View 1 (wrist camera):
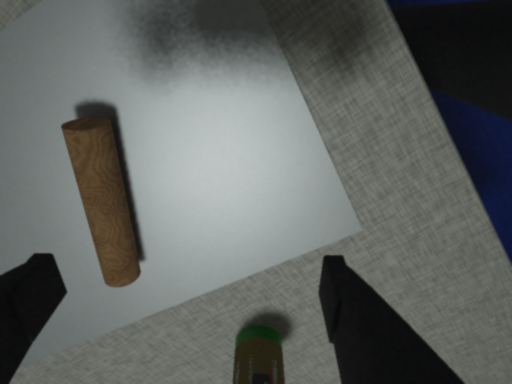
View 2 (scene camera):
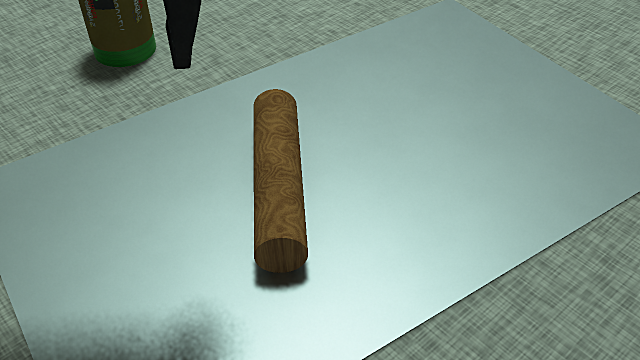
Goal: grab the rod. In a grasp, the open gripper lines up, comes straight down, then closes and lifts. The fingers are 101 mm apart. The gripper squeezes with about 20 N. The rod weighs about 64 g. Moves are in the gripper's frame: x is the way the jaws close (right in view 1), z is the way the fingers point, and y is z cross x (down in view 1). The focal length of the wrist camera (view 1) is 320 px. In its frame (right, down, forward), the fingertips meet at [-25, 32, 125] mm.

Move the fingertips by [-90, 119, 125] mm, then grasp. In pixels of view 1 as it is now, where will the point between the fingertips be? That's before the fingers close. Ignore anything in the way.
[127, 275]

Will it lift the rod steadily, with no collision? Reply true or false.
true
